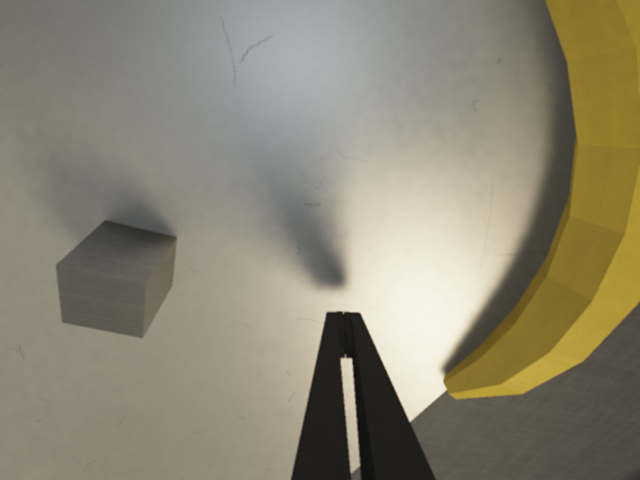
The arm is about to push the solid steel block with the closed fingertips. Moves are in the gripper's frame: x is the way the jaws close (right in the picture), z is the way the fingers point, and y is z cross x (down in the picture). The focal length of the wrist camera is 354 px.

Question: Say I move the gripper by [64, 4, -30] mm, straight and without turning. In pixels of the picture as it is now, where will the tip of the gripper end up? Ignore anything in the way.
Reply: [574, 405]

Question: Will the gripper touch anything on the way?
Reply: No

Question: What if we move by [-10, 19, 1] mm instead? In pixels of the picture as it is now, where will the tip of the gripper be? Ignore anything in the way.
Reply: [314, 352]

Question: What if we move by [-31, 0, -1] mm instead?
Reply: [251, 317]
